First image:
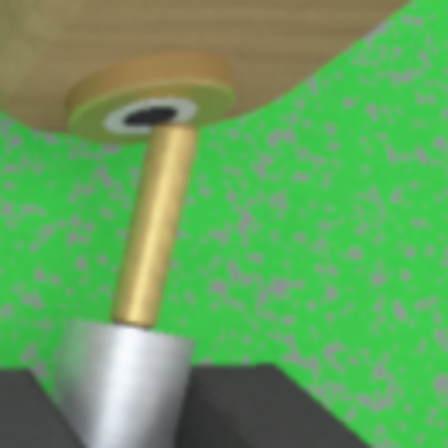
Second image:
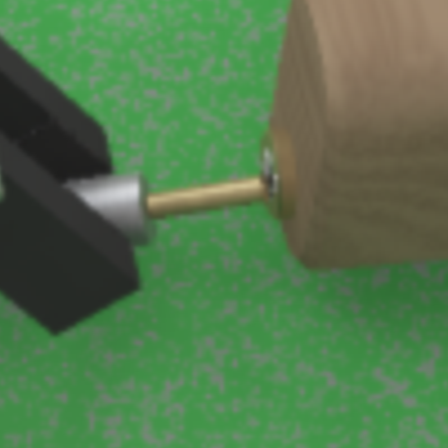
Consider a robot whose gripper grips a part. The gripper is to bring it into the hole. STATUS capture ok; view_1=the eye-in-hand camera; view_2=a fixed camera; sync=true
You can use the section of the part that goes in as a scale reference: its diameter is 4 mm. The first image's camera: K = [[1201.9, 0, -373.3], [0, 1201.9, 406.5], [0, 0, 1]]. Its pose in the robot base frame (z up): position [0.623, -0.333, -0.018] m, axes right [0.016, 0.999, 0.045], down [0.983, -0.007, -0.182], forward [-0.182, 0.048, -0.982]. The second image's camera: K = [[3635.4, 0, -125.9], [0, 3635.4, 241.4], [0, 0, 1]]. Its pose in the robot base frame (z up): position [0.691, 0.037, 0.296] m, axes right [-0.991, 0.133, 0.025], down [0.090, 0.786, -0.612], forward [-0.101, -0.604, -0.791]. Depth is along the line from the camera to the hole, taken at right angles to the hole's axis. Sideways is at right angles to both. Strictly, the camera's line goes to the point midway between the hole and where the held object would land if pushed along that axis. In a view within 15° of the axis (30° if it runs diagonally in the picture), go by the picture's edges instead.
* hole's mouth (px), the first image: (149, 116)
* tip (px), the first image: (176, 124)
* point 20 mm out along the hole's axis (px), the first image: (172, 340)
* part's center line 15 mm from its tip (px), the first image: (138, 294)
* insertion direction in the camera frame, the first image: [-0.02, -0.98, 0.18]
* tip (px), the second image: (267, 188)
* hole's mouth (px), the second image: (269, 174)
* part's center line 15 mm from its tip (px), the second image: (166, 204)
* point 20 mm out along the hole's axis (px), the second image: (133, 186)
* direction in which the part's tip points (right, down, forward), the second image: [0.95, -0.15, -0.26]
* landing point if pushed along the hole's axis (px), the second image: (272, 187)
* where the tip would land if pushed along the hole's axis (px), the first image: (176, 117)
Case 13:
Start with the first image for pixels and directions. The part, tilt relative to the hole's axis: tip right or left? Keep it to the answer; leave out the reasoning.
right
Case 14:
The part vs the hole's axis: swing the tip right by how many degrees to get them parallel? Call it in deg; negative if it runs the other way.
-17
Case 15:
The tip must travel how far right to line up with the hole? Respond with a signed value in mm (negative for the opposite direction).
-2
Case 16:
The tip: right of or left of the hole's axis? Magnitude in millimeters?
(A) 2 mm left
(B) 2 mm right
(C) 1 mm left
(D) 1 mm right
B
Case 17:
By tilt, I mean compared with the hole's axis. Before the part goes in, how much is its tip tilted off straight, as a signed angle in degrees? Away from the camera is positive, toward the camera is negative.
-12°
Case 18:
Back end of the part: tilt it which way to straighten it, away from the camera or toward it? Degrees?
Toward the camera, 12°
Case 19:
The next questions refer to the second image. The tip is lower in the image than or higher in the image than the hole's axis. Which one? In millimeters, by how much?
2 mm lower
